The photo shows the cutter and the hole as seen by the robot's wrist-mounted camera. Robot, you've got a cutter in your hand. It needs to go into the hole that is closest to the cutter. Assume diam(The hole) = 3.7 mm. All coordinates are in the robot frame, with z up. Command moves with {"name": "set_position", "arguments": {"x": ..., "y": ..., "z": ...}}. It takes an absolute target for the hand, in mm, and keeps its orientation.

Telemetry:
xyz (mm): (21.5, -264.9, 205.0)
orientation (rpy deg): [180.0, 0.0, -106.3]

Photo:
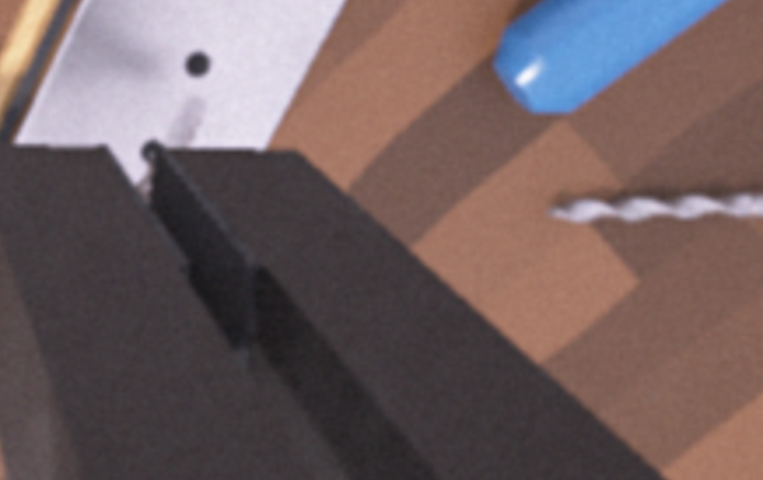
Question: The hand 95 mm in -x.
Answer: {"name": "set_position", "arguments": {"x": -73.5, "y": -264.9, "z": 205.0}}
